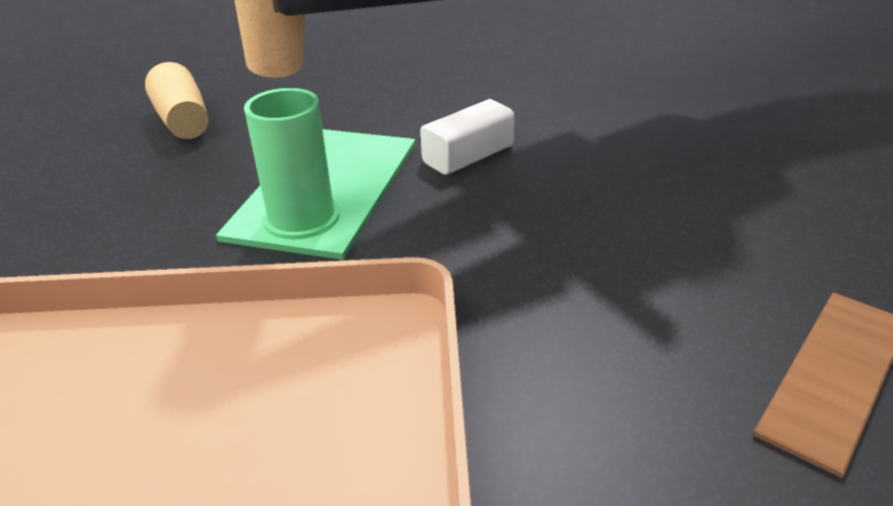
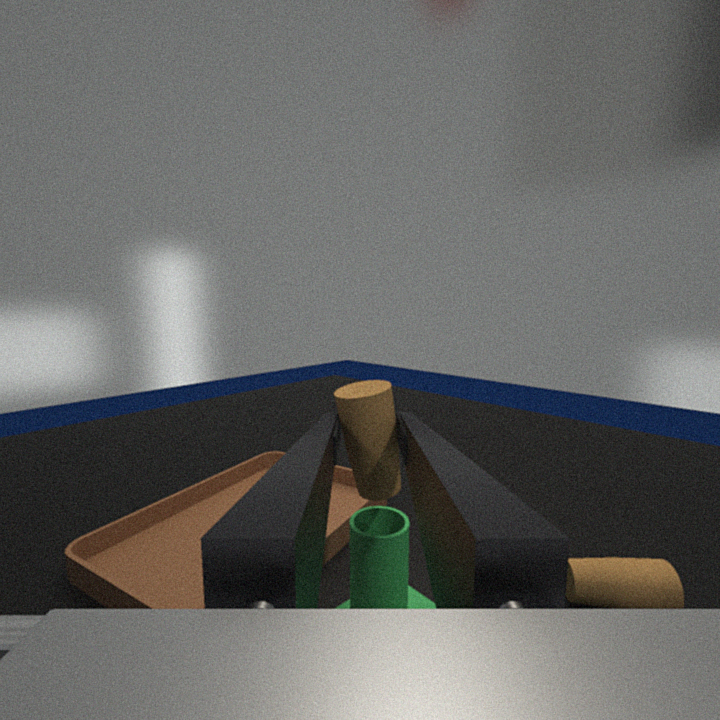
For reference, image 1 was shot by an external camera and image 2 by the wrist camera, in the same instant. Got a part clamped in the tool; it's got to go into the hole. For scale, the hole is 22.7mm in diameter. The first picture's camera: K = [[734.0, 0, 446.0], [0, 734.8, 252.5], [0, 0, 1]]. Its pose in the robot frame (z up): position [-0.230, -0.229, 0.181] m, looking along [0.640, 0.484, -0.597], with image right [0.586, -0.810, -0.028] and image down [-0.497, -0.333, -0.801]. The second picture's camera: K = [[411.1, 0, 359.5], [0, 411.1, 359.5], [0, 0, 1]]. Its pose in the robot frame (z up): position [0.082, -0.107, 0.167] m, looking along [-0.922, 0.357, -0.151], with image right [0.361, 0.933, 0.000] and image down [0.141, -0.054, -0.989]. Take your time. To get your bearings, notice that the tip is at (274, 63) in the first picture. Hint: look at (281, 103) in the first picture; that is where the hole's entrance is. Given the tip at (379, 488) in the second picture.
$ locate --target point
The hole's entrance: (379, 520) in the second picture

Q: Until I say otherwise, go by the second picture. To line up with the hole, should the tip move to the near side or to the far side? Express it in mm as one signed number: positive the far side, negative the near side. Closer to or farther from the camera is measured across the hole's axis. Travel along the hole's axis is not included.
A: -0.1

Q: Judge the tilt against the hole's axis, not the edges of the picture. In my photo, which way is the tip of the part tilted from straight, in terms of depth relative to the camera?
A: Away from the camera
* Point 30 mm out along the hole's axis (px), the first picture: (267, 19)
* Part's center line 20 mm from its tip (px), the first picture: (271, 7)
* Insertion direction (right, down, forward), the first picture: [0.03, 0.80, 0.60]
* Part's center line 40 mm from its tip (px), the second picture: (364, 401)
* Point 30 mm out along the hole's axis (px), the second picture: (379, 455)
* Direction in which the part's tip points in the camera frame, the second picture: [0.16, 0.97, 0.20]
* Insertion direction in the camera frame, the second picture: [0.00, 0.99, 0.15]
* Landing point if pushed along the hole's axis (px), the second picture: (379, 520)
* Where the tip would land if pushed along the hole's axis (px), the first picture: (281, 103)
